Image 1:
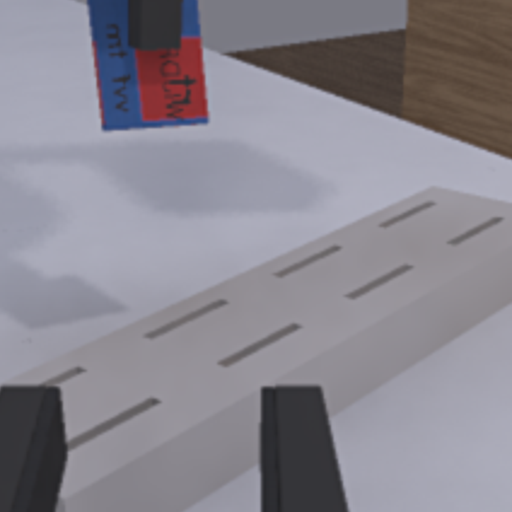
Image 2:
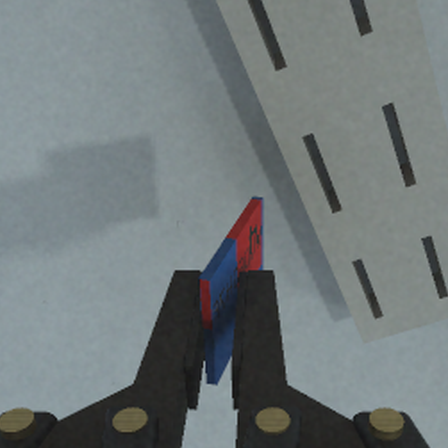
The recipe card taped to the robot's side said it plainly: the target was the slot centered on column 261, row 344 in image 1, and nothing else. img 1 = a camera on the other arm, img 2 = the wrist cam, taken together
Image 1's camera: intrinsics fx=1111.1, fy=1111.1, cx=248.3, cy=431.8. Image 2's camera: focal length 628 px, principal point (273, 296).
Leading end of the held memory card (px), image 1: (156, 127)
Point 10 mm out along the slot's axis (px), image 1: (260, 299)
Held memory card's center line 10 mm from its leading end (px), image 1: (151, 79)
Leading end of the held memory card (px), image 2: (258, 246)
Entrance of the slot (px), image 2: (399, 146)
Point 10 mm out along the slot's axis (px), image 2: (407, 165)
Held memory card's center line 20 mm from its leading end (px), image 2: (229, 297)
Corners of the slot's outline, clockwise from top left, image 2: (381, 106), (393, 102), (416, 184), (406, 187)
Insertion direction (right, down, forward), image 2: [-0.04, -0.63, 0.77]
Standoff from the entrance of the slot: 37 mm
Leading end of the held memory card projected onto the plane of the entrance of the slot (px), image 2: (256, 165)
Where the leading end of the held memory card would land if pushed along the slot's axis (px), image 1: (167, 288)
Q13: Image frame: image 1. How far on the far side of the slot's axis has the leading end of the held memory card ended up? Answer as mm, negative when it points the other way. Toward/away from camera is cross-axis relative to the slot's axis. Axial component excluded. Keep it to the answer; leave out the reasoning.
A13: +32
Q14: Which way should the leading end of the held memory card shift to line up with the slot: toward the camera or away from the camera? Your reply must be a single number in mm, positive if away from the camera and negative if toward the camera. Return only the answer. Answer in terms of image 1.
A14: -32
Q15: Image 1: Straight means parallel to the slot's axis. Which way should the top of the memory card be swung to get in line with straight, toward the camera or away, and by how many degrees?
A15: Toward the camera, 17°
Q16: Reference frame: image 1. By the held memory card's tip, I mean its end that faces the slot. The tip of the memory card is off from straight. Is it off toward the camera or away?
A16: toward
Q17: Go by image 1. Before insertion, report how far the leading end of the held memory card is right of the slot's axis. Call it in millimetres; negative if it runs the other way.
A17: -20
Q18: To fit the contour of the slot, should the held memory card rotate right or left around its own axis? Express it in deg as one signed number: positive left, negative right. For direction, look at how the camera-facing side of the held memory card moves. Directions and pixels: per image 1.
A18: -22
